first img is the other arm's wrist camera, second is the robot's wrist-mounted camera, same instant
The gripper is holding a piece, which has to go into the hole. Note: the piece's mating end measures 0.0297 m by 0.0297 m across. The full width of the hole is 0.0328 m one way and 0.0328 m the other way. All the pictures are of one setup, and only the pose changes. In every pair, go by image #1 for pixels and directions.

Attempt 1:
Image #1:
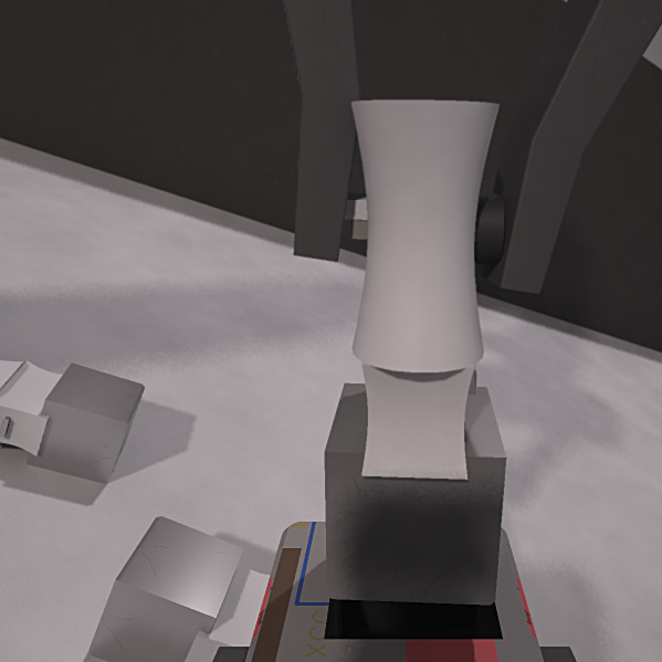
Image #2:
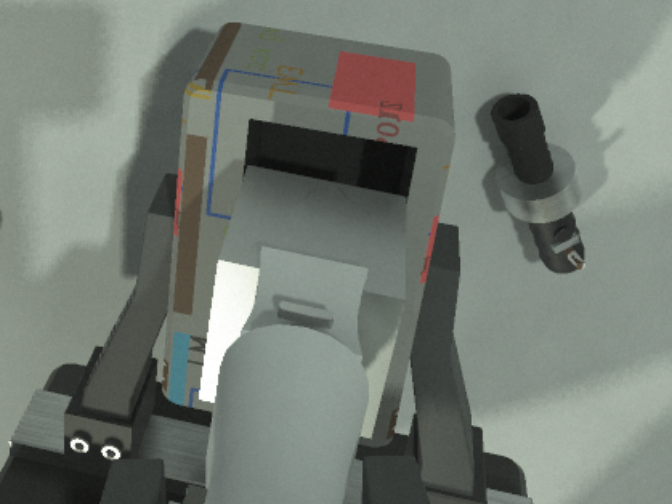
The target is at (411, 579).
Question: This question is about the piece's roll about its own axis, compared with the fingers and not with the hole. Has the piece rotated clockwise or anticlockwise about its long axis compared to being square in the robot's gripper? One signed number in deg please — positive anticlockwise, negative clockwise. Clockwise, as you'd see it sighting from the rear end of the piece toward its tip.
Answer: -8
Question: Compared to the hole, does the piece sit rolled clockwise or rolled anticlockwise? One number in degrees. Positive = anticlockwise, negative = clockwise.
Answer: -2
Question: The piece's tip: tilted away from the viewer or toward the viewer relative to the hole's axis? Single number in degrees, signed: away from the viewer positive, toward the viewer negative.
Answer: 1
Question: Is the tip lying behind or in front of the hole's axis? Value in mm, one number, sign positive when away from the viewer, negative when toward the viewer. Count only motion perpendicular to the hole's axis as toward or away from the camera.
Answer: -2.9
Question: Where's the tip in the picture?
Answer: (411, 551)
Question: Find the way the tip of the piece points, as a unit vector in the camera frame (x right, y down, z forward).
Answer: [-0.02, 0.95, 0.30]

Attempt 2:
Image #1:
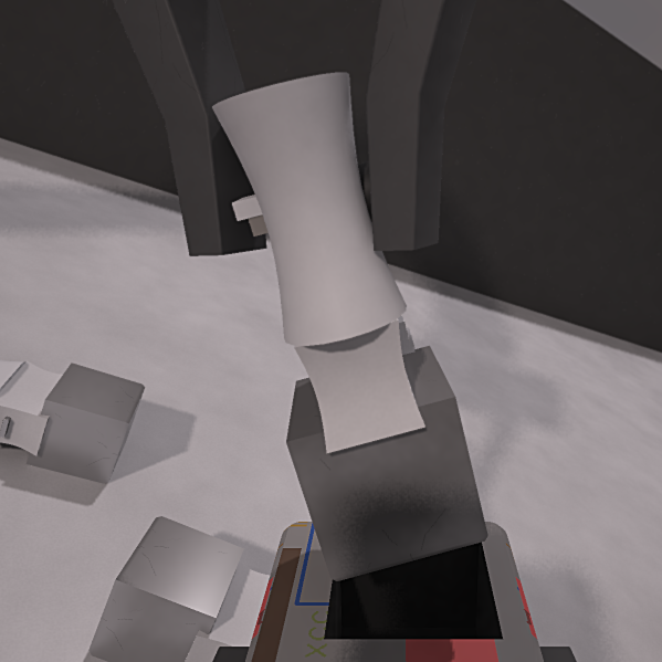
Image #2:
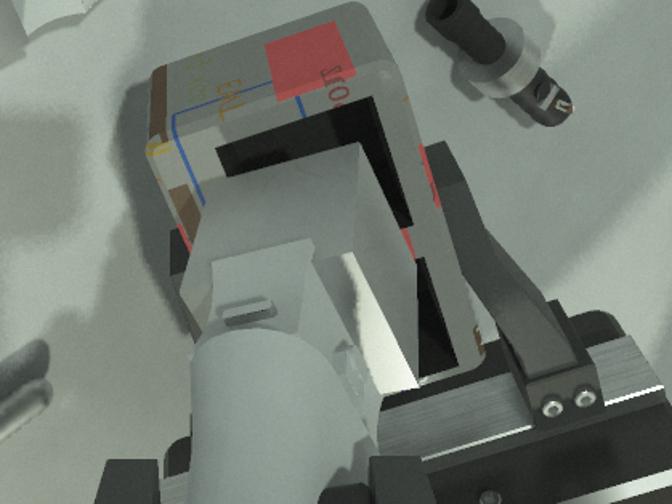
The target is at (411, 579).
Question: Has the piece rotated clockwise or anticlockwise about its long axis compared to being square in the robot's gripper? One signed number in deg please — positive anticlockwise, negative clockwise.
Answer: 23
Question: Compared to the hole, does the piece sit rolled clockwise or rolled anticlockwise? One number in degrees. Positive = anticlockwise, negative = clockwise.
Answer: 5
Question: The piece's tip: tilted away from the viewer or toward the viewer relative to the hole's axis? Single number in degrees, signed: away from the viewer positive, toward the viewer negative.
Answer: 1
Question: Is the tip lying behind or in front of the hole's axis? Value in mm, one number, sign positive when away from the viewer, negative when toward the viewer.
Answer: 2.2
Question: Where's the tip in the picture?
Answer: (402, 518)
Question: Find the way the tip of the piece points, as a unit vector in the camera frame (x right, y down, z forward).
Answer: [0.24, 0.93, 0.29]

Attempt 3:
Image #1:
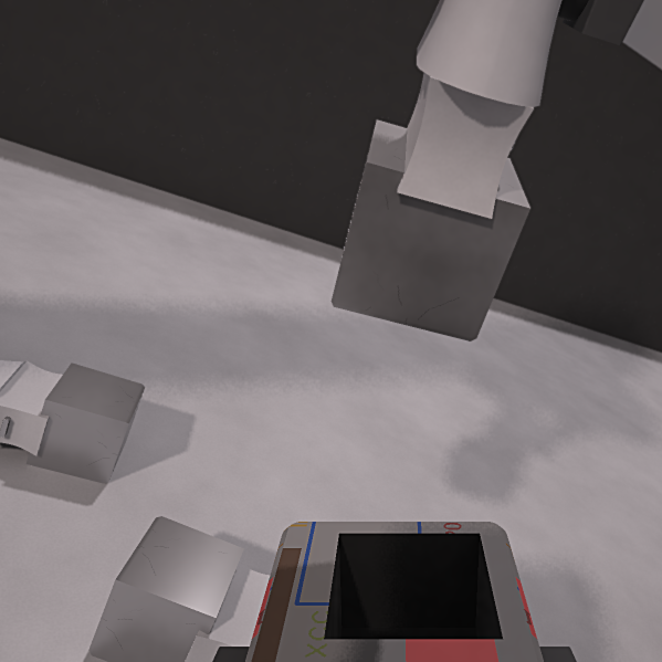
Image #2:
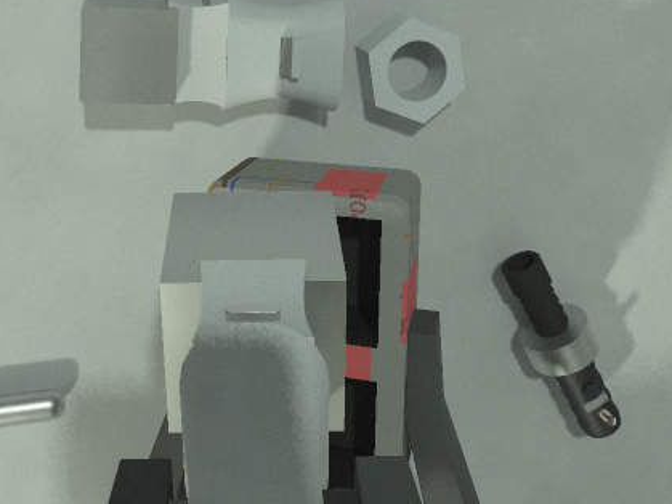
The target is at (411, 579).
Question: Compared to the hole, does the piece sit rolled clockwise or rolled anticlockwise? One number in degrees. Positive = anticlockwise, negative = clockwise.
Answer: 0
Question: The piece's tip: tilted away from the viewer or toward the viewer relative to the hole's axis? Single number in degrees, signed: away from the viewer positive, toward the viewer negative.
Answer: 16
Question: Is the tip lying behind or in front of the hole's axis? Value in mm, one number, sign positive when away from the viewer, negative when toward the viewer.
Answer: 22.6
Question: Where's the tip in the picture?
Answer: (404, 290)
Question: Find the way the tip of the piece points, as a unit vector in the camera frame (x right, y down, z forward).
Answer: [-0.27, 0.81, 0.52]

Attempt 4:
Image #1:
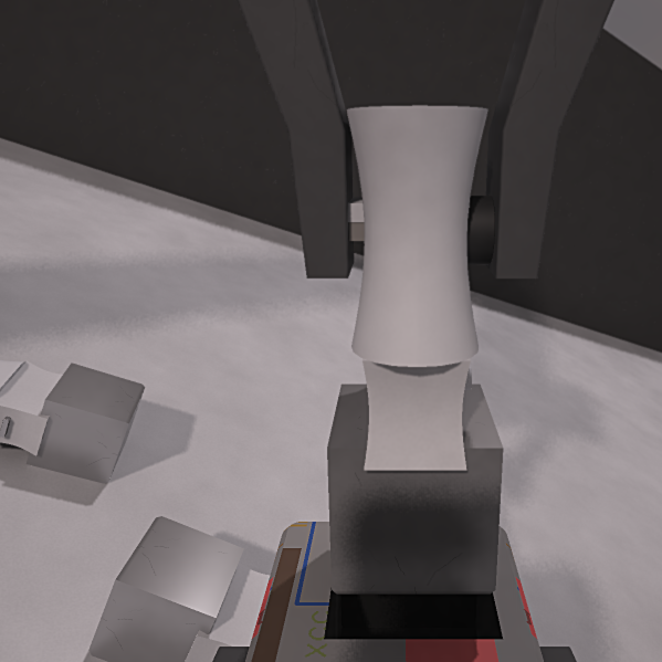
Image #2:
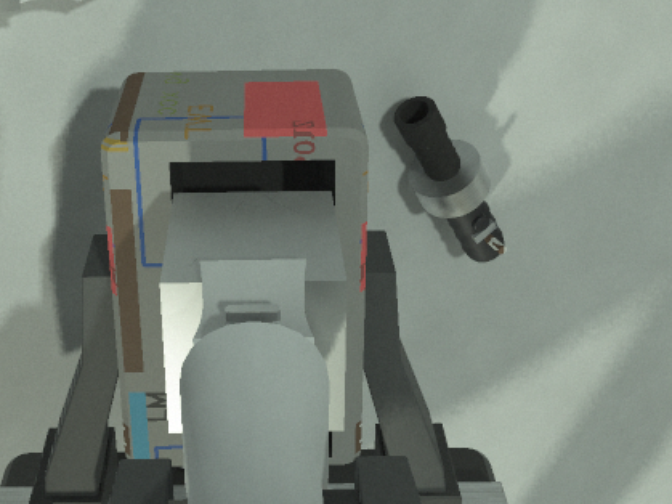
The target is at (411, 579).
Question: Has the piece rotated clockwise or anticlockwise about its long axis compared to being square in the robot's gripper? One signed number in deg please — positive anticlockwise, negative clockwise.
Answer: 0
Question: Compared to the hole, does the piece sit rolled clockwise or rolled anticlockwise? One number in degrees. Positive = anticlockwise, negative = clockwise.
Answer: 0
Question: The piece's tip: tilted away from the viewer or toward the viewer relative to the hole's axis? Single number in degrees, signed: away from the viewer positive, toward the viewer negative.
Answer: 0
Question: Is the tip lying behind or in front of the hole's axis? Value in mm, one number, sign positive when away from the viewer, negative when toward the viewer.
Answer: 0.0
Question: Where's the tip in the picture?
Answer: (411, 546)
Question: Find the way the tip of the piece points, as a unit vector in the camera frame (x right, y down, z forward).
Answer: [0.00, 0.96, 0.28]

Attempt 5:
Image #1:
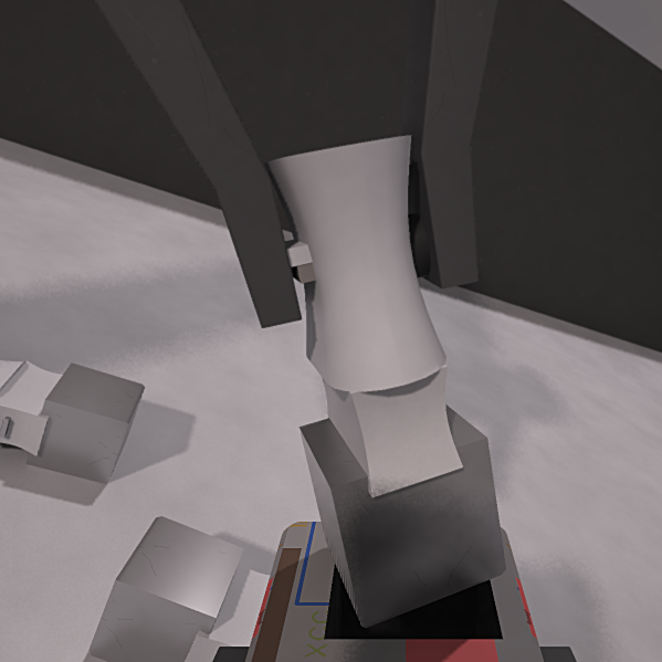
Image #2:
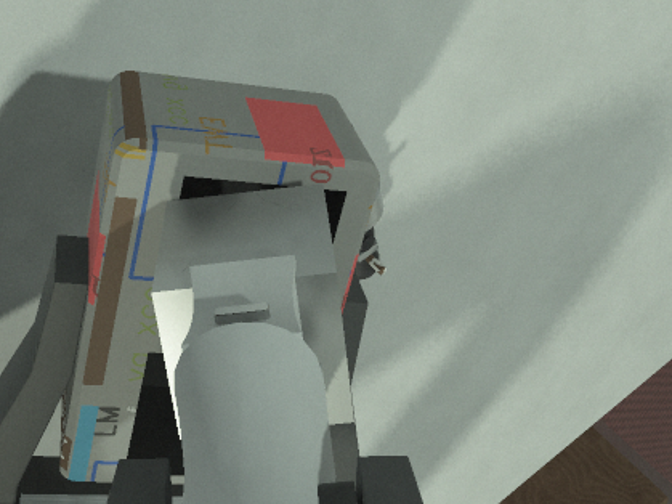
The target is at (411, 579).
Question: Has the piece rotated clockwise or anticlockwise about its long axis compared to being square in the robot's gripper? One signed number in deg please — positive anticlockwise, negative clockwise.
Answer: 6
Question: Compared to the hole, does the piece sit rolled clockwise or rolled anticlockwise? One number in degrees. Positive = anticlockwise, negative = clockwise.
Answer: 19
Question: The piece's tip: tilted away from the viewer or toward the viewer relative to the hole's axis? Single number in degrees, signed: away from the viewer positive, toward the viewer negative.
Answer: 0
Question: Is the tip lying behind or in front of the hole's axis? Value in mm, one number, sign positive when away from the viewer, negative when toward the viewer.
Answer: 2.2
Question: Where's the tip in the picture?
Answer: (410, 559)
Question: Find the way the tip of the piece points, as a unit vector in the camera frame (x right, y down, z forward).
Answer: [0.17, 0.95, 0.27]
